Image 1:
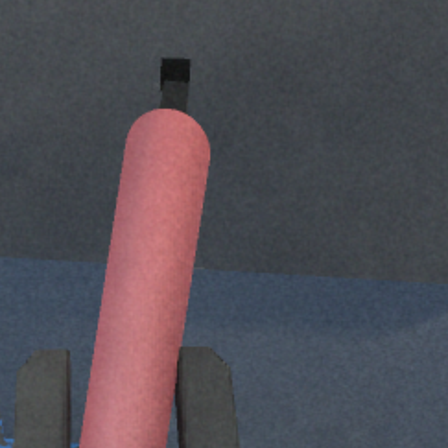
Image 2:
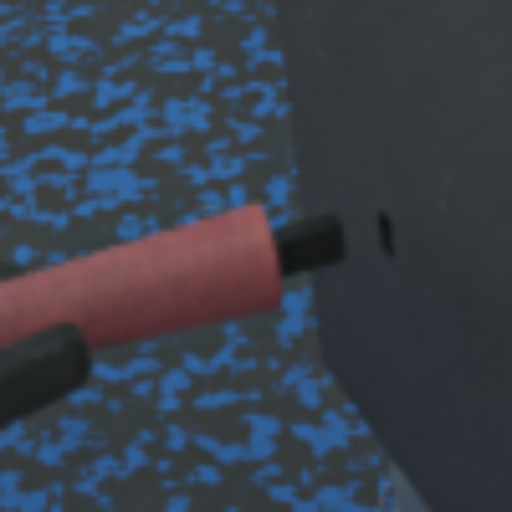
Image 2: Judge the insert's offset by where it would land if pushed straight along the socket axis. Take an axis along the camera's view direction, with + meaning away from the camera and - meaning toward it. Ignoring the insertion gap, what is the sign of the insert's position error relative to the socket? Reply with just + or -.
-

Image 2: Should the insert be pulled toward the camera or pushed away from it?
pushed

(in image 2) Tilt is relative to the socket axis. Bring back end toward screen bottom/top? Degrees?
Toward screen bottom, 3°

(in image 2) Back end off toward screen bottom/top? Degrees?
Toward screen top, 3°

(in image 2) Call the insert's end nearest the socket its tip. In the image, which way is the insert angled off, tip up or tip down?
Tip down

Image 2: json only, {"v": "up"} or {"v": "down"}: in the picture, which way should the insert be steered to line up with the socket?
{"v": "down"}

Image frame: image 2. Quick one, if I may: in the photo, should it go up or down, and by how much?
Down, 1 mm

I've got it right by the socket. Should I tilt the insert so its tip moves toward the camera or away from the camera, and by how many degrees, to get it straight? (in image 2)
Tip away from the camera, 5°

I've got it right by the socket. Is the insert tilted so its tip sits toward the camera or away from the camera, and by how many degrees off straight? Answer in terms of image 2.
Tip toward the camera, 5°

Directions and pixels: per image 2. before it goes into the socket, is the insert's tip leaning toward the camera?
yes
